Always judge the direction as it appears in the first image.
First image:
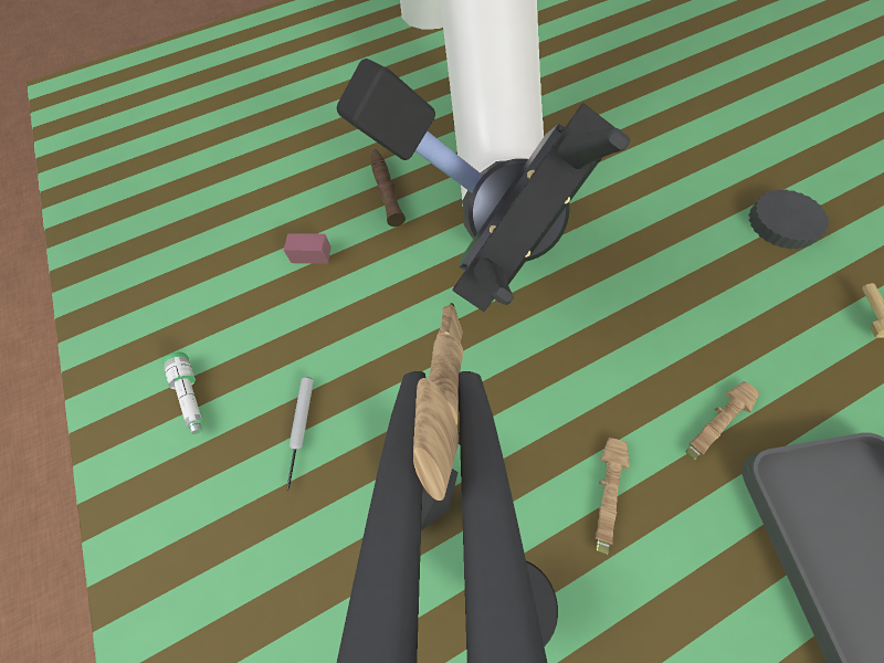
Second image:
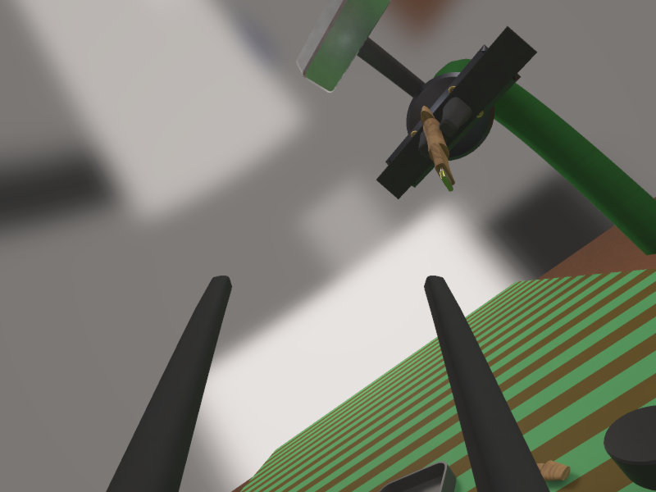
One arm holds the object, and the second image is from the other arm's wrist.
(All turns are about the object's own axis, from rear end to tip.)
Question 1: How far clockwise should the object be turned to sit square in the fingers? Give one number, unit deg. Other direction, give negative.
18
